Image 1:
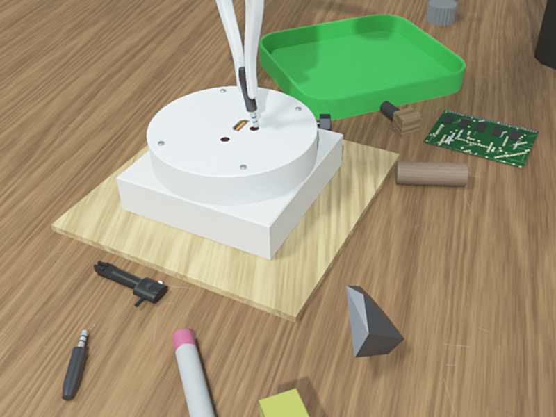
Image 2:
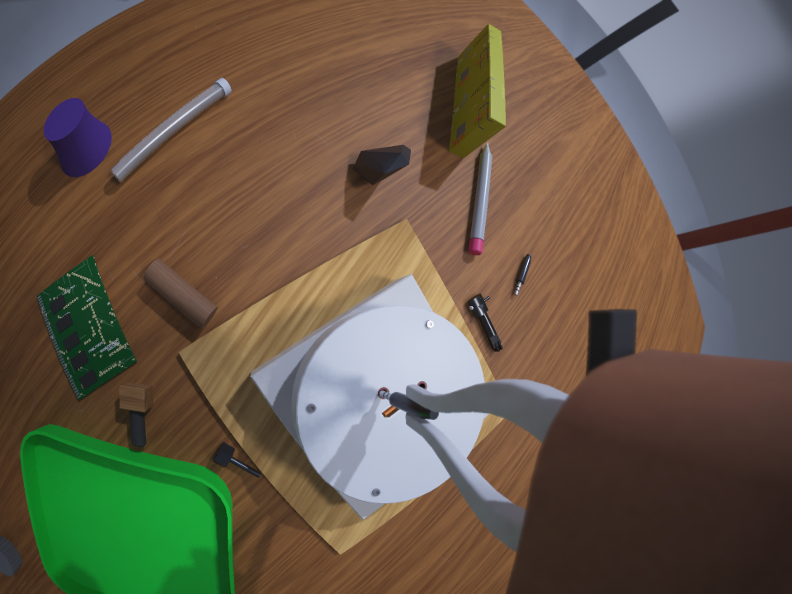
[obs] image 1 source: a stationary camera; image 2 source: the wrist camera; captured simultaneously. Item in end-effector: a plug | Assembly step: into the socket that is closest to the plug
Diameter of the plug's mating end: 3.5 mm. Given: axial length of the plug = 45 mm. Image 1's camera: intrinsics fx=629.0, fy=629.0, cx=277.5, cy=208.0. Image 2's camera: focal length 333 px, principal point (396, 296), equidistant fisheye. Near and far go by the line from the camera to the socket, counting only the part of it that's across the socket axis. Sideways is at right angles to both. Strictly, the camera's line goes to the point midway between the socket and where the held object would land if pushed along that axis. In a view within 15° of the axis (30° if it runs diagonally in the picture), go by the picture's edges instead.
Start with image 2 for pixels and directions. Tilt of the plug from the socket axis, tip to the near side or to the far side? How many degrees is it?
near side, 9°
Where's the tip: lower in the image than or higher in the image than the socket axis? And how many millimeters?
lower, 0.6 mm
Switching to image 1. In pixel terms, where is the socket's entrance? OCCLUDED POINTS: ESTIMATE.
(254, 128)
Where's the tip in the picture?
(256, 126)
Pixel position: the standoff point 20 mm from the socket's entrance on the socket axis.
(253, 102)
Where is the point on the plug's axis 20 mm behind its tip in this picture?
(250, 101)
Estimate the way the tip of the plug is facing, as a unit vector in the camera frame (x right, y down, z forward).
[0.18, 0.75, 0.64]
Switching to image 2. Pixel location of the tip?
(381, 393)
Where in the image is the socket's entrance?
(383, 393)
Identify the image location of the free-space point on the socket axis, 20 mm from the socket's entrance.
(398, 399)
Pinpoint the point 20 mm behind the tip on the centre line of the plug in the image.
(402, 401)
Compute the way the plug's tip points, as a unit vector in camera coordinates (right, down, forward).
[-0.53, 0.04, 0.85]
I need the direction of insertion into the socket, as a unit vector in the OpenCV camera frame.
[-0.40, 0.11, 0.91]
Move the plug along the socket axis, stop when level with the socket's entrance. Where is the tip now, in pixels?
(381, 393)
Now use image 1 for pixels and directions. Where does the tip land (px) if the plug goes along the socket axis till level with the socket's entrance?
(256, 128)
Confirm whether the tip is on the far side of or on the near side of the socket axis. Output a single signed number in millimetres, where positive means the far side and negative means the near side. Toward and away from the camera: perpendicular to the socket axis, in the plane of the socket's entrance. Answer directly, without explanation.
0.7
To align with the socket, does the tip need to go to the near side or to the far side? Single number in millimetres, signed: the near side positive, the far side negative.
0.7
